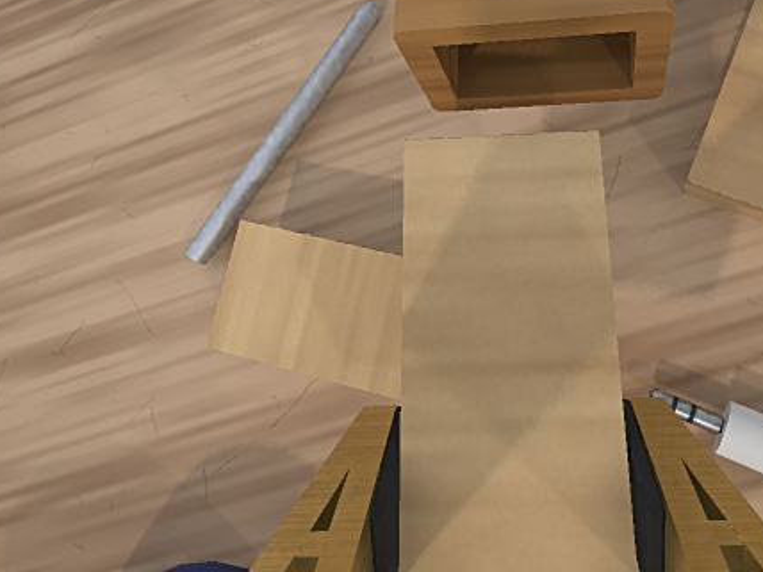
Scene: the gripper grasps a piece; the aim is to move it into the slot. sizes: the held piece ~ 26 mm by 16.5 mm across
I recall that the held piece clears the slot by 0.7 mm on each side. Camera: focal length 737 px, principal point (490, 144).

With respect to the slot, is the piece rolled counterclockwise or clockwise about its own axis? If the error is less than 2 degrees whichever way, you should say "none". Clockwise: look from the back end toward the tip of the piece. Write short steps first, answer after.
Across its tip, its midline runs from (414, 159) to (594, 151)
Matched to the slot, that would run from (415, 162) to (594, 148)
So it's rolled about 5° clockwise
Final answer: clockwise
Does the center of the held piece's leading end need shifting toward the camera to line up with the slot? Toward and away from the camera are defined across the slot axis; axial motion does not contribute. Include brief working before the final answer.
Tip at (503, 155), slot at (538, 68)
Gap along the axis ≈ 12.0 mm
Pushed straight in, it lands at (503, 79)
Its miss has a component of 10.6 px away from the camera
Scale that way ≈ 2.98 px/mm
Offset = 10.6 / 2.98 = 3.6 mm
Final answer: yes
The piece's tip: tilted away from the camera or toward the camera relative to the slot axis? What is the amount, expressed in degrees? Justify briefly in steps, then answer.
If it were straight, the piece would be seen about 70° from end-on
It's seen about 70° from end-on
Its back end leans 70 - 70 = 0°
Final answer: 0 degrees
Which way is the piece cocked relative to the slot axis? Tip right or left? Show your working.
Tip at (503, 155)
50 mm back along its center line: (518, 547)
If it were straight, that would be at (506, 547)
The difference has a component of 11.7 px right
At about 8.34 px/mm, that's 11.7 / 8.34 = 1.4 mm
Its back end leans asin(1.4 / 50) = 2° that way, so its tip points left
Final answer: left
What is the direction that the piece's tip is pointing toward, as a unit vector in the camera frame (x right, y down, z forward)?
[-0.03, -0.93, 0.35]
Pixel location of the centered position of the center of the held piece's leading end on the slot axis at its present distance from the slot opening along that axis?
(540, 146)
